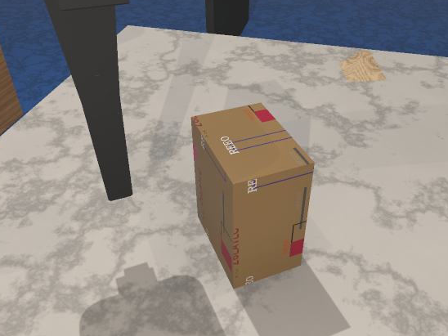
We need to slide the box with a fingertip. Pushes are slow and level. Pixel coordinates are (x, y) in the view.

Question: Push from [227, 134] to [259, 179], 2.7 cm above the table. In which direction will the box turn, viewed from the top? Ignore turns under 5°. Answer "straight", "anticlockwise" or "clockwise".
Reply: clockwise
